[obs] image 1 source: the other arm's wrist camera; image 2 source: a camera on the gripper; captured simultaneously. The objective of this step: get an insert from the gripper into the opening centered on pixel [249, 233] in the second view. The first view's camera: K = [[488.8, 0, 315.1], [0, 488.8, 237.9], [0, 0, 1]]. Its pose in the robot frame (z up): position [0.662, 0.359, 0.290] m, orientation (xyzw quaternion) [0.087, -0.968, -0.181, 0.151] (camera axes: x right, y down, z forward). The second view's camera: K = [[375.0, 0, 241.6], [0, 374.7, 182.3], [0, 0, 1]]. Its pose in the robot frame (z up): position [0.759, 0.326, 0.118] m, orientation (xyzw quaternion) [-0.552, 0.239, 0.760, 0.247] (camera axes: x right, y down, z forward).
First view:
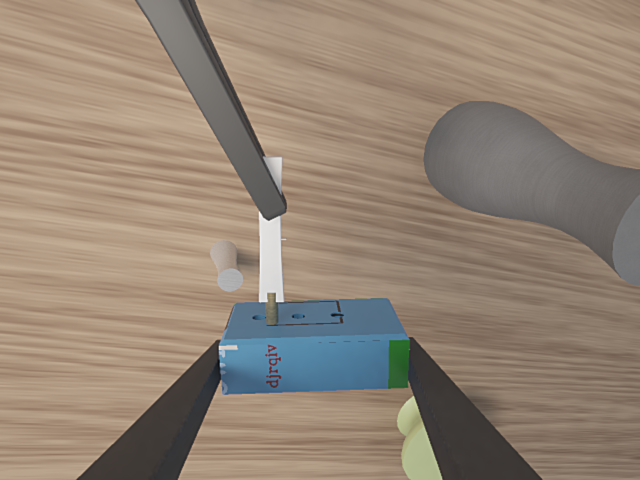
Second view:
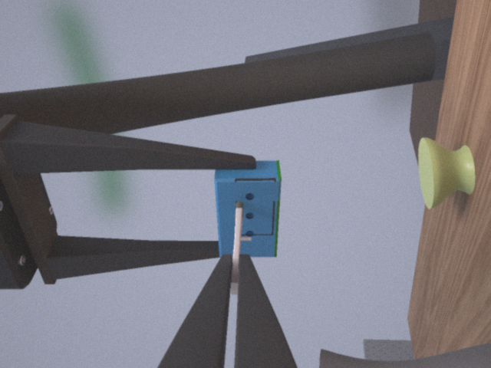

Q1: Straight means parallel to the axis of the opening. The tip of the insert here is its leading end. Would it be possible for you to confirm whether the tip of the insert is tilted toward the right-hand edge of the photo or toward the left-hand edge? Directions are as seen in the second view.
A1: It is tilted toward the right-hand edge.
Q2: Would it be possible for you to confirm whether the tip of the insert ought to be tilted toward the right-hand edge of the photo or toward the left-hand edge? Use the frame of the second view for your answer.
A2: It ought to be tilted toward the left-hand edge.
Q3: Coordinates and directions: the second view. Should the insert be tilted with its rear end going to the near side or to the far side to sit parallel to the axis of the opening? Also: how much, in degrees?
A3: near side, 1 degree
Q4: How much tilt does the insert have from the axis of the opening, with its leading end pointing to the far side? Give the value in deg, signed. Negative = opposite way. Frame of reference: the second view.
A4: -1
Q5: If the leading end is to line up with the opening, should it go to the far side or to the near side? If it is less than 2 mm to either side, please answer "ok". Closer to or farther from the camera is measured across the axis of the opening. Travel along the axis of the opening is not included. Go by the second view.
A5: far side
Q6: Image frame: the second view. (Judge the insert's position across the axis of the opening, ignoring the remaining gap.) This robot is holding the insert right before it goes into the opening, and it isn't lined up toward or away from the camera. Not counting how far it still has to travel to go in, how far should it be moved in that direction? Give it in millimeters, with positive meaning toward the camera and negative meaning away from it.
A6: -19.5 mm
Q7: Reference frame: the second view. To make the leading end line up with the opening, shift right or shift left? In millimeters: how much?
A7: right, 4.8 mm
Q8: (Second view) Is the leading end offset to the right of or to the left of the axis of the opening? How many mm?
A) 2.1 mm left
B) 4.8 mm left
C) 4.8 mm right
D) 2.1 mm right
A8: B
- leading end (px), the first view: x=272, y=322
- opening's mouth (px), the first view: x=337, y=314
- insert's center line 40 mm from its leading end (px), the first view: x=269, y=187
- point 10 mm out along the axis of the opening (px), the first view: x=337, y=283
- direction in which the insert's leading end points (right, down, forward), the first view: [0.00, 0.96, 0.26]
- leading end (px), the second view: x=239, y=204
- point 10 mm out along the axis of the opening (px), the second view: x=250, y=248
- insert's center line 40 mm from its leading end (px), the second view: x=235, y=271
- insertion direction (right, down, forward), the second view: [0.01, -0.59, 0.81]
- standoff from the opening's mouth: 0.2 mm
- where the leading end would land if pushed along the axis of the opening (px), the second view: x=239, y=203
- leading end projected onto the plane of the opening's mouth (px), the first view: x=272, y=323
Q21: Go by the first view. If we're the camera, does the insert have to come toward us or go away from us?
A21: away from us
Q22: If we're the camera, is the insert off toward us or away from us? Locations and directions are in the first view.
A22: toward us
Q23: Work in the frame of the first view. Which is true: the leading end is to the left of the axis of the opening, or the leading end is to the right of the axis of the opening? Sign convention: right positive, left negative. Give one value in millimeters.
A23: -19.5
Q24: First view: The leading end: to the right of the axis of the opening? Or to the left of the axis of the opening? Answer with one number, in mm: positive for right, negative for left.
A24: -19.5
